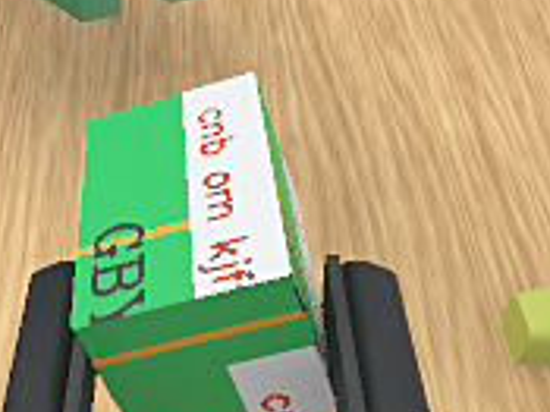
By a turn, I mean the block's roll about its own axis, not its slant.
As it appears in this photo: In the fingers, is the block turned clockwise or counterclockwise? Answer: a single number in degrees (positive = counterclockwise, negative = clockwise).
17
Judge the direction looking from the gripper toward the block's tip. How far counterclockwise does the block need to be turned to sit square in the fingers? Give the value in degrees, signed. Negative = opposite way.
-17
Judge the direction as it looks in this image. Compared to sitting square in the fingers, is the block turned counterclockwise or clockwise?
counterclockwise
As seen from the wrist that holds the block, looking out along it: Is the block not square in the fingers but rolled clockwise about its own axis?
no
